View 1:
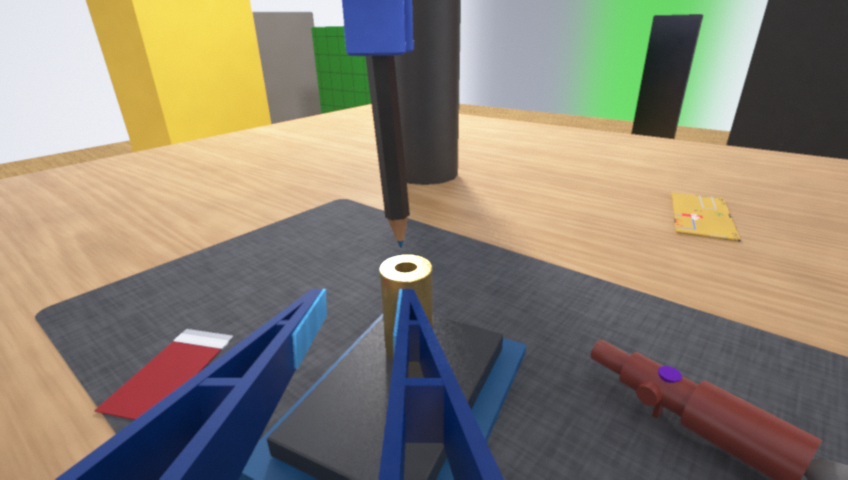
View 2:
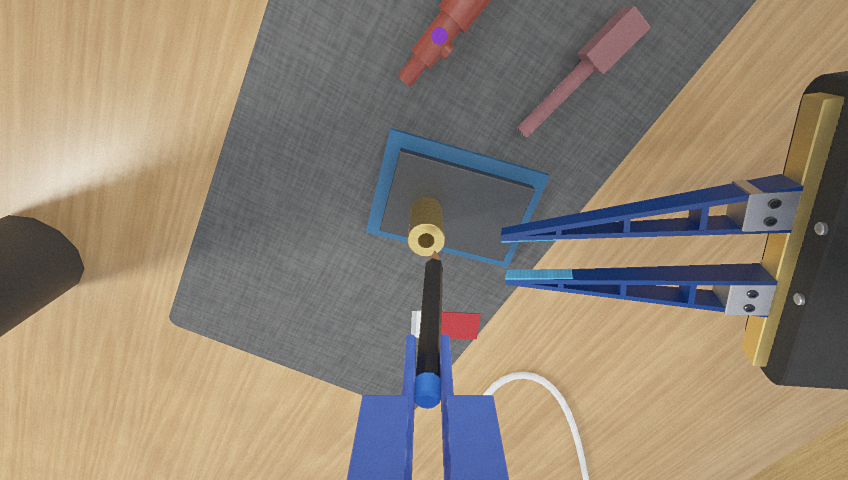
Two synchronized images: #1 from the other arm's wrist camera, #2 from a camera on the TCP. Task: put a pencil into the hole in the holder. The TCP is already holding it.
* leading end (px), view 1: [401, 247]
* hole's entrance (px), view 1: [405, 267]
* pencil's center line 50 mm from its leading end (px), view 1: [385, 110]
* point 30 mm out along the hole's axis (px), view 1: [402, 196]
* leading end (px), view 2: [434, 251]
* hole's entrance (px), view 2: [426, 240]
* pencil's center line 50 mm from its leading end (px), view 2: [431, 318]
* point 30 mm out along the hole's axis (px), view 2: [425, 269]
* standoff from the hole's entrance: 11.3 mm
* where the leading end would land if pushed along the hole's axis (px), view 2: [434, 241]
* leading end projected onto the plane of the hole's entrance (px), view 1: [402, 273]

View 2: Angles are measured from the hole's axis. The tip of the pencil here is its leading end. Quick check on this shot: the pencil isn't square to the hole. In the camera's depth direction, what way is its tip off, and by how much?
Toward the camera, 4°

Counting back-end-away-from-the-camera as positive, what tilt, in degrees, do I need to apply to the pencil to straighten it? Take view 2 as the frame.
-4 degrees

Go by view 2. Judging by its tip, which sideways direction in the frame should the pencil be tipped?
Left

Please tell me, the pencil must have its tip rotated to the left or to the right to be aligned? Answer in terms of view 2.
To the left.

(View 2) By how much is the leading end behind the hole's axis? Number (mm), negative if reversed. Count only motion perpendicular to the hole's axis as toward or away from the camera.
0.5
